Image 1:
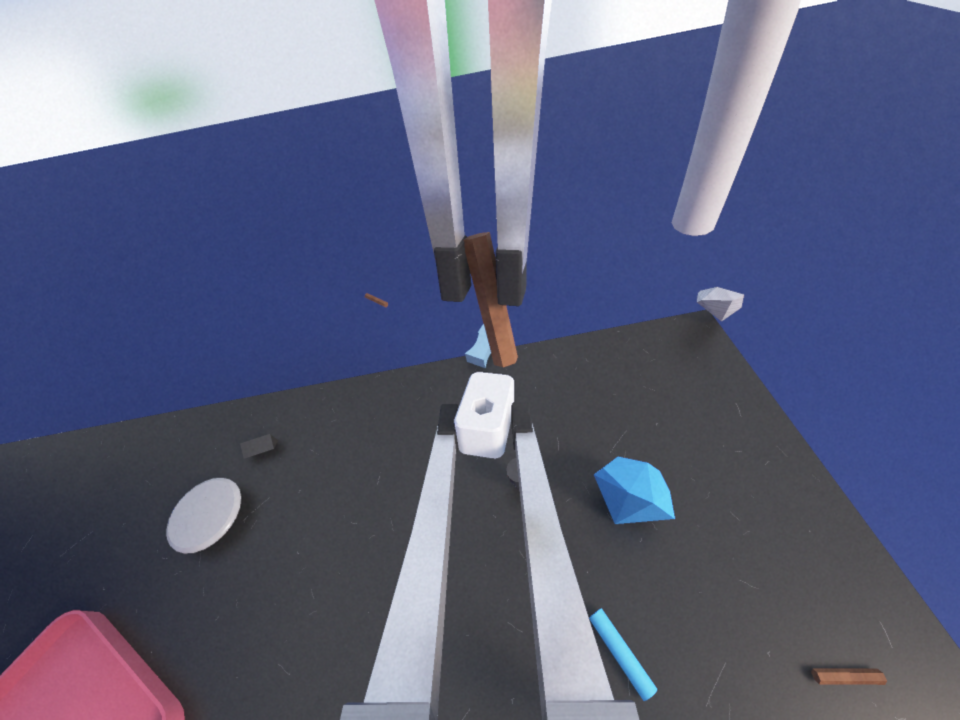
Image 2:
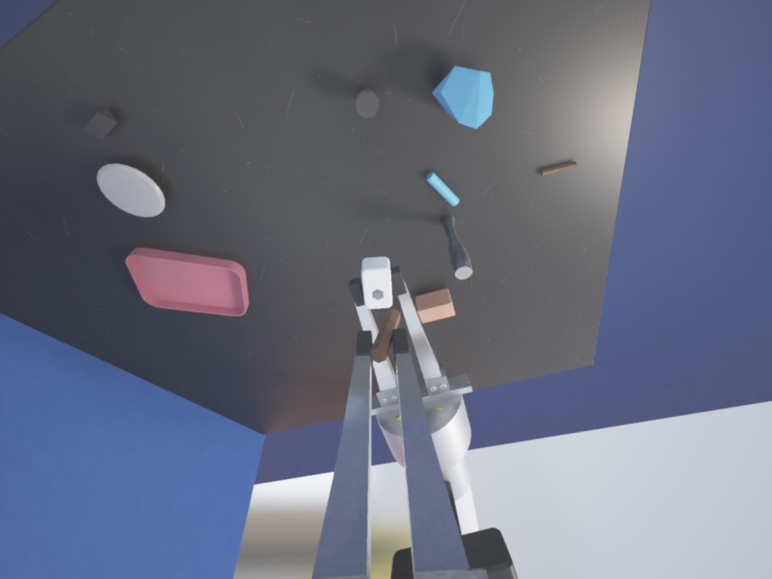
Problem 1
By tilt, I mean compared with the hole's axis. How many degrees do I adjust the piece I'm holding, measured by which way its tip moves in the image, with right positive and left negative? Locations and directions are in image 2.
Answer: -13.1°

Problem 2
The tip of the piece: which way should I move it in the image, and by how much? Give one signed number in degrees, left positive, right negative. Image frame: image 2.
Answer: 13.1°

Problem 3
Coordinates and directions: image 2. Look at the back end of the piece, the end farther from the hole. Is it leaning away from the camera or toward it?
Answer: Toward it

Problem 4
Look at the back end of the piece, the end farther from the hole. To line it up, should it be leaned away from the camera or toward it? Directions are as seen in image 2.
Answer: Away

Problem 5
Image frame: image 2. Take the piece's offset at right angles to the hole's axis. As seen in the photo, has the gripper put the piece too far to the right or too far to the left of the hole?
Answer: It has put it too far to the right.

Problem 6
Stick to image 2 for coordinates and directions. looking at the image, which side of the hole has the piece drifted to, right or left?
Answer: right

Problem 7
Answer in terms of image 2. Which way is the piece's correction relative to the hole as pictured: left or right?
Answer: Left
